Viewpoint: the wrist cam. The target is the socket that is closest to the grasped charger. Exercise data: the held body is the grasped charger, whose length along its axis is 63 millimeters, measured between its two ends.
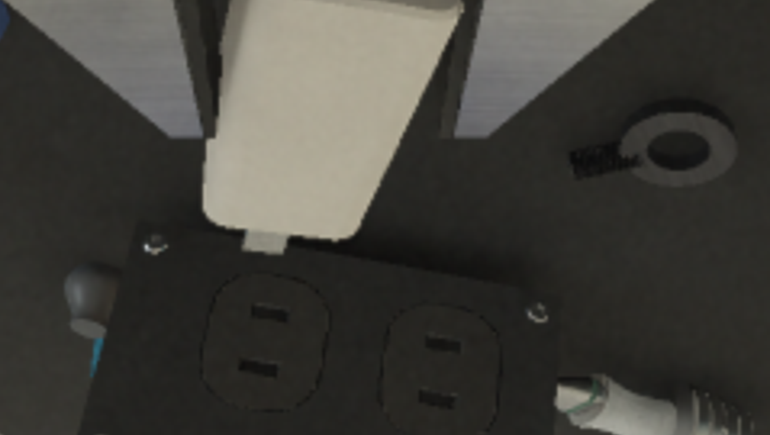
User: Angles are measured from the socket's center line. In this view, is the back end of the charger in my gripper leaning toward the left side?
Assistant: No
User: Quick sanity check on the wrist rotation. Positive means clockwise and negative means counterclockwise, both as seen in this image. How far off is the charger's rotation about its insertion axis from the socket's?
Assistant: -9°
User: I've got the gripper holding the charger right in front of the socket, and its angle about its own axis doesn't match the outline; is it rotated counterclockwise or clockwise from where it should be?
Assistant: It's rotated 9° counterclockwise from where it should be.
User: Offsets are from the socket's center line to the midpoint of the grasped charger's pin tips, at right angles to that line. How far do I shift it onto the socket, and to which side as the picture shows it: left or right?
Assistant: 2 mm to the right
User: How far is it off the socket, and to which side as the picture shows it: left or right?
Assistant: 2 mm to the left
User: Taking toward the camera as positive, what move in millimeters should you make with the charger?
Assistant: -1 mm
